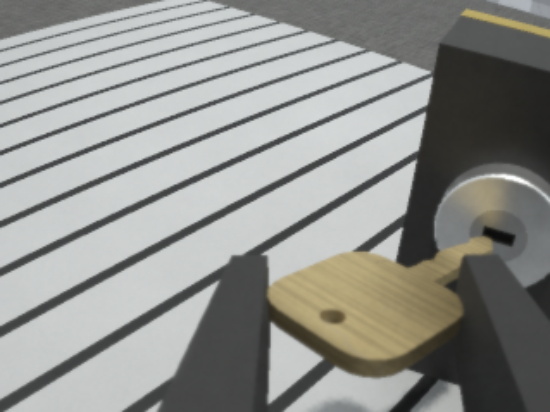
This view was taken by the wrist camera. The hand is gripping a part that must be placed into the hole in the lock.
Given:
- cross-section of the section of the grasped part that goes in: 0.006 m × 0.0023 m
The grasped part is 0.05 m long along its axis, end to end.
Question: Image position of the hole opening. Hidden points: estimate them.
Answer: [498, 236]
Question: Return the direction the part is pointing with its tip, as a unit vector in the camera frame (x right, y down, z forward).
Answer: [0.72, -0.27, 0.65]
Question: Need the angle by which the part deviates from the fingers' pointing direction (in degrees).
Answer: 47
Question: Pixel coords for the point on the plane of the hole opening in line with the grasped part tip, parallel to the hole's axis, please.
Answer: [489, 235]
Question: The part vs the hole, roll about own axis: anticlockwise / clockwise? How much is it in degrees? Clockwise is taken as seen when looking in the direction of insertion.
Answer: 5° anticlockwise
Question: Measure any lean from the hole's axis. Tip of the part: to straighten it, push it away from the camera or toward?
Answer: Toward
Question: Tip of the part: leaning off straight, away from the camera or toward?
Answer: Away
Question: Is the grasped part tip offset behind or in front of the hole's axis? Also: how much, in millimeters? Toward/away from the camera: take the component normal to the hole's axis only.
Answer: 0.2 mm behind
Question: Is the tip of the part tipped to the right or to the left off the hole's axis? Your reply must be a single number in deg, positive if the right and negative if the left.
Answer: 25
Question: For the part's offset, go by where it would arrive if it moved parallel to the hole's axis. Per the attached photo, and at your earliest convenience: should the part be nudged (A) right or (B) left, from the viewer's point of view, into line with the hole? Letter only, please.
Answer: A
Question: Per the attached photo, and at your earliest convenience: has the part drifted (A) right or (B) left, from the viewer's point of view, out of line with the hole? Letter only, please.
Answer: B
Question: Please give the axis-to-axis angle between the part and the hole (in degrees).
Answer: 25
